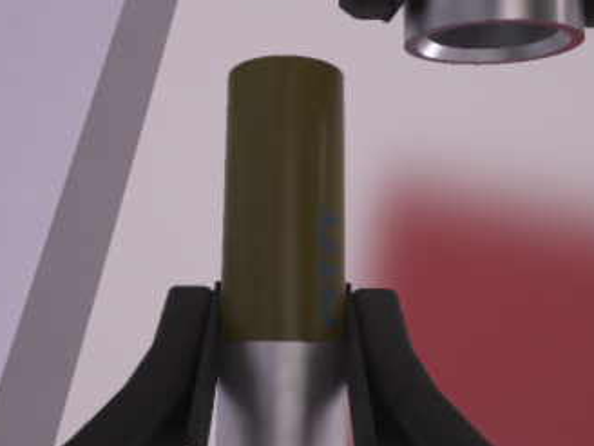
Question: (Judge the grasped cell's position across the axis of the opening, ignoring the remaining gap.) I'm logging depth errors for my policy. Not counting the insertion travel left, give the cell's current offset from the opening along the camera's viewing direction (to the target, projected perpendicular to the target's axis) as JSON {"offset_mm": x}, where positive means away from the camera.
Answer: {"offset_mm": 2.7}

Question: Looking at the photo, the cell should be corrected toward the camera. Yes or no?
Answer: Yes

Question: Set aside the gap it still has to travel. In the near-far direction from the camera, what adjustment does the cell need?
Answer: Move it nearer the camera.

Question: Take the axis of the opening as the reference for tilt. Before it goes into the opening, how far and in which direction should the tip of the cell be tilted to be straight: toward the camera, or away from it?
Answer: 9° toward the camera

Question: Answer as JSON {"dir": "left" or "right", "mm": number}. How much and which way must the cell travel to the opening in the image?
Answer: {"dir": "right", "mm": 31.2}

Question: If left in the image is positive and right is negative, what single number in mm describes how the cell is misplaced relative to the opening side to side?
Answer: +31.2 mm
